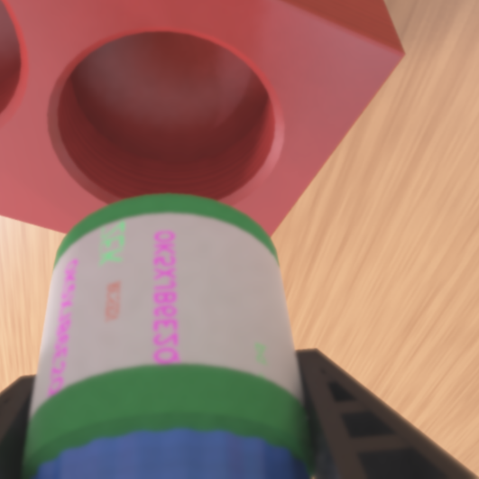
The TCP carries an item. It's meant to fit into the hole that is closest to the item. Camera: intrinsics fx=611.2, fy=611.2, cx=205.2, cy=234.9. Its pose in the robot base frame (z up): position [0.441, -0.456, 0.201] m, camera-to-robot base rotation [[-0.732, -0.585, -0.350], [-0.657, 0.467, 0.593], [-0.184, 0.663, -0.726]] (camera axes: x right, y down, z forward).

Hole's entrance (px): (166, 136)
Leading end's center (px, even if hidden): (167, 269)
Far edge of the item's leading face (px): (162, 328)
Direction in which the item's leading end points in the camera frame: [-0.05, -0.72, 0.69]
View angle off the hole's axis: 38 degrees
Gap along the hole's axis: 26 mm
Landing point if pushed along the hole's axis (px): (173, 192)
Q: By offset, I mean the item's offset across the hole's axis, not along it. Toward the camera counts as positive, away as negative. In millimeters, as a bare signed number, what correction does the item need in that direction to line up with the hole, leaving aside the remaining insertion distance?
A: 18
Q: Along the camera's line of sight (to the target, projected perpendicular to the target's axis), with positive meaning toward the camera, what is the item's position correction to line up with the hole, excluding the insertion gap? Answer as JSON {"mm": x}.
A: {"mm": 18}
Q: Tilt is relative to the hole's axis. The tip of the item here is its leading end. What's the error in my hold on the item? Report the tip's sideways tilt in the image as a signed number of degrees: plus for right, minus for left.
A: -4°
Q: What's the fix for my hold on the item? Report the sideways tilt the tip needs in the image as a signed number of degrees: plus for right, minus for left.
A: 4°
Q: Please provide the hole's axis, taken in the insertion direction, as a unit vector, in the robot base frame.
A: [0.18, 0.06, -0.98]
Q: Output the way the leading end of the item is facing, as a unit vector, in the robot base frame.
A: [0.22, 0.11, -0.97]
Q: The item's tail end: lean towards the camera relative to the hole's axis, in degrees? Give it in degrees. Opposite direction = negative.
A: 1
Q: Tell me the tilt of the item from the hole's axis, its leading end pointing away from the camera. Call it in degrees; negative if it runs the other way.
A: 1
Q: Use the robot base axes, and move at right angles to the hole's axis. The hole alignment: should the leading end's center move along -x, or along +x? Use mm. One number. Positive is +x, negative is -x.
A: 13
